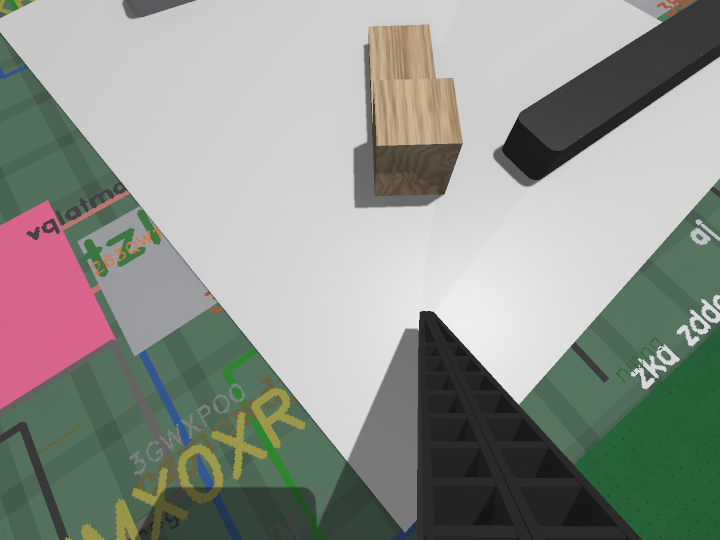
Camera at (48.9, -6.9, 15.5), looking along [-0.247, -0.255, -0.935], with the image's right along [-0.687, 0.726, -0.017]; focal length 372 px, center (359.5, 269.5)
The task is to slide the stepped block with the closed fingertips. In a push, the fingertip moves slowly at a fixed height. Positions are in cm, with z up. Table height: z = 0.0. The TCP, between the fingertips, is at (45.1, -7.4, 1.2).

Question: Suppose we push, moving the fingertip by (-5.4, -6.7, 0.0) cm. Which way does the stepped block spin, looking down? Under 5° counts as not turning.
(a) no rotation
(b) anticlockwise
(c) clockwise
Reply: c
